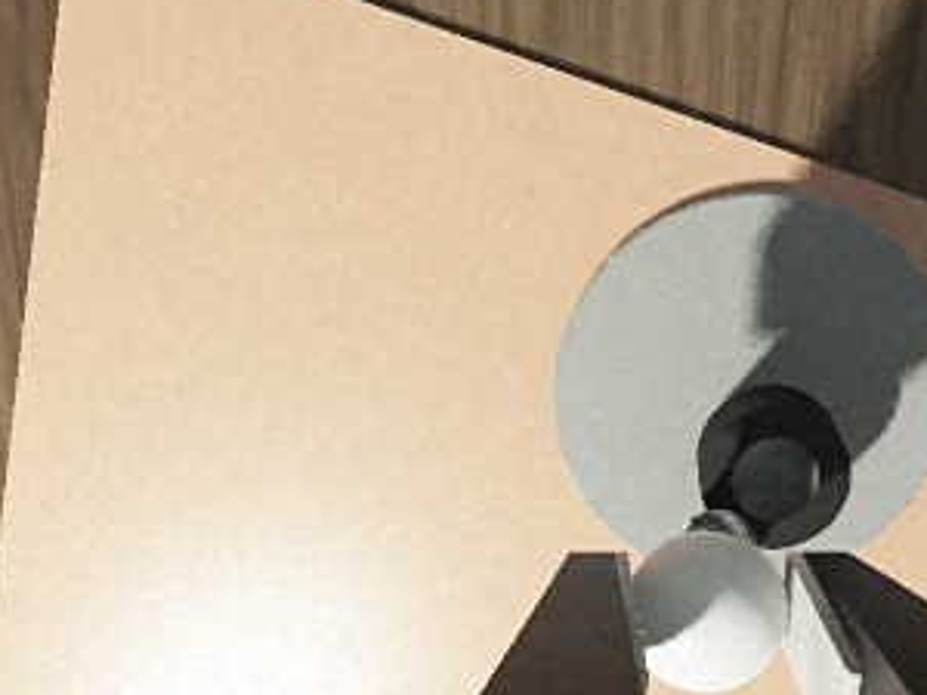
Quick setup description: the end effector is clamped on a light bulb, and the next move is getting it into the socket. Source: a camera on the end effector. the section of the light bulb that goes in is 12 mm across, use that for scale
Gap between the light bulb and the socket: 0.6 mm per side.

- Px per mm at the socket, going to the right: 6.7
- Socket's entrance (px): (775, 479)
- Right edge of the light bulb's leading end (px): (755, 537)
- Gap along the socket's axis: 3.3 mm
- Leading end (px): (718, 543)
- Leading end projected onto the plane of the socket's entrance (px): (717, 536)
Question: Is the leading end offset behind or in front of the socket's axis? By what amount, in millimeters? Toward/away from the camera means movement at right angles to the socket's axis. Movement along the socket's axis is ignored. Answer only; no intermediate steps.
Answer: 7.2 mm behind
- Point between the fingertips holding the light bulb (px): (703, 594)
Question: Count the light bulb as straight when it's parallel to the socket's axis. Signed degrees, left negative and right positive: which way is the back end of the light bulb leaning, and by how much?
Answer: -6.1°
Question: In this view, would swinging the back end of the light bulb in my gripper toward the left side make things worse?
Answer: Yes
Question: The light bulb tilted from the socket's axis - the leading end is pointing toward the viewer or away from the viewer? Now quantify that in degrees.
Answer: 2.4° away
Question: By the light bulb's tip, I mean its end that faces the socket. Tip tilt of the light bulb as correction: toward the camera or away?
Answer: As correction, the tip should be tilted 2.4° toward the camera.
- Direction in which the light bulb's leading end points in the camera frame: [0.20, -0.40, 0.89]
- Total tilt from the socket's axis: 6.5°
